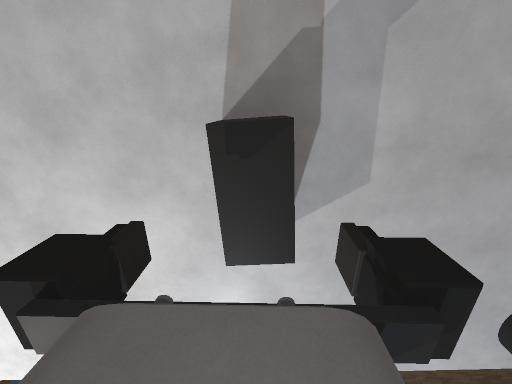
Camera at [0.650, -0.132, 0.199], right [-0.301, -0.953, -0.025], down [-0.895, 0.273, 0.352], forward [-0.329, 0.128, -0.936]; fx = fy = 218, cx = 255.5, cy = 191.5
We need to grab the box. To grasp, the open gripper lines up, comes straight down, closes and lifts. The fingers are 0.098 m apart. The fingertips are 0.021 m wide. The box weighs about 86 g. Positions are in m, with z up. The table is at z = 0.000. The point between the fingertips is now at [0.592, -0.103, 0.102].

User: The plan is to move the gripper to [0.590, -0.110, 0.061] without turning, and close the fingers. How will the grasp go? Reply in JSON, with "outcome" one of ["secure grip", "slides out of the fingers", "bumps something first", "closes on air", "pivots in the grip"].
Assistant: {"outcome": "closes on air"}
